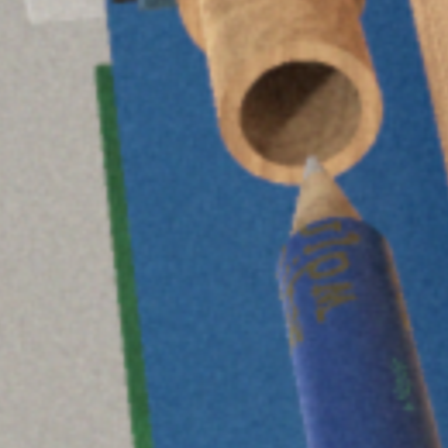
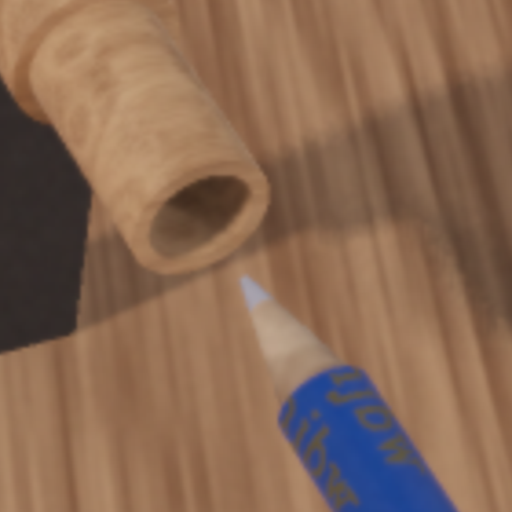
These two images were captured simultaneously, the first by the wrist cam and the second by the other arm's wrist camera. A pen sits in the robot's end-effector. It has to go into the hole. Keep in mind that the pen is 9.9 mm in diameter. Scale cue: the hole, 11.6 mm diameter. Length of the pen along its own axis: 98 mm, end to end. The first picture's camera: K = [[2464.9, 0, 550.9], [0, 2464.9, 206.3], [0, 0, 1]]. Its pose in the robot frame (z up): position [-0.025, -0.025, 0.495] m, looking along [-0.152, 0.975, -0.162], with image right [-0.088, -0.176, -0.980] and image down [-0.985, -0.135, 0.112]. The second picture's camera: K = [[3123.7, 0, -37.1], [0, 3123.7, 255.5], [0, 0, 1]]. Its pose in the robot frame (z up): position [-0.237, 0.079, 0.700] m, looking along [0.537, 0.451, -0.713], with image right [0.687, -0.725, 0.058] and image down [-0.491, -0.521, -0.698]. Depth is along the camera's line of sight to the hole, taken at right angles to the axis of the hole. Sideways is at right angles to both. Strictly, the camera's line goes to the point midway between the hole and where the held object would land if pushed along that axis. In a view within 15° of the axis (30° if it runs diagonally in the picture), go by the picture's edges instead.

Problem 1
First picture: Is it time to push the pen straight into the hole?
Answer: Yes. It's lined up and straight, so slide it straight in.
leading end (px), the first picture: (312, 160)
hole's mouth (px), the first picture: (301, 114)
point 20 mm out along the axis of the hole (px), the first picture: (326, 226)
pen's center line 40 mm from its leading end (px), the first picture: (369, 425)
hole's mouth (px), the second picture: (201, 218)
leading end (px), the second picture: (244, 279)
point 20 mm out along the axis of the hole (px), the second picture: (290, 356)
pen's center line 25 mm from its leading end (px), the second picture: (361, 459)
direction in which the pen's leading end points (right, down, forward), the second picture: [-0.38, -0.67, 0.64]
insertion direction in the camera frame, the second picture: [-0.38, -0.68, 0.63]
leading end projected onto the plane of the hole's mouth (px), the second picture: (204, 217)
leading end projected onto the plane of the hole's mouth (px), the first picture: (300, 110)
